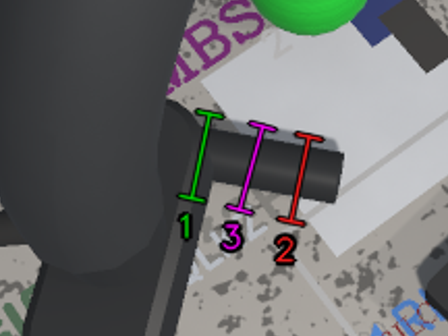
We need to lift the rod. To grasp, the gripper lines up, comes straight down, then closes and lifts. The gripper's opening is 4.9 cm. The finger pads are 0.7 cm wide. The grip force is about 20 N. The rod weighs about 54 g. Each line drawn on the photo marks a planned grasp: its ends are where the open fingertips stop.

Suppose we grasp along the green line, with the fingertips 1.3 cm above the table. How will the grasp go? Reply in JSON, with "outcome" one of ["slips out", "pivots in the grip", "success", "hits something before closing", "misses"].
{"outcome": "success"}
